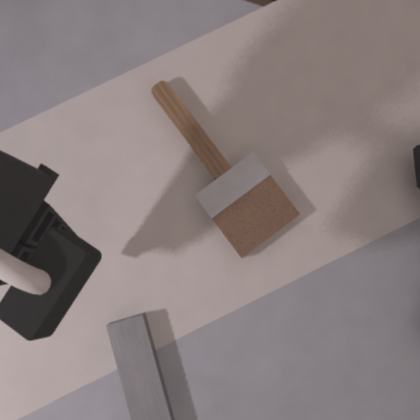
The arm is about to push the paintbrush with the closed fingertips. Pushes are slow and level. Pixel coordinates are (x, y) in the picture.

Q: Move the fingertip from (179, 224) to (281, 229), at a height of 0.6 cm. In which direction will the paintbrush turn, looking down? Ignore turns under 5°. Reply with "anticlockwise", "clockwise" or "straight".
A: anticlockwise
